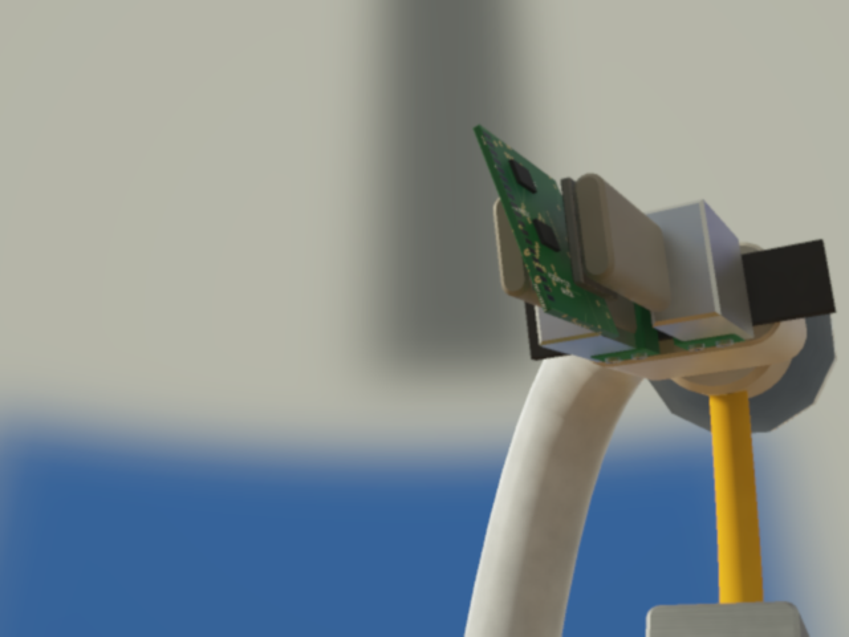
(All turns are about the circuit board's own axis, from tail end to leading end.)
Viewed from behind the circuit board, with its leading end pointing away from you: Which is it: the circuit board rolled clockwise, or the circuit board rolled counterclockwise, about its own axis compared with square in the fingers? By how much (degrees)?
clockwise, 15°
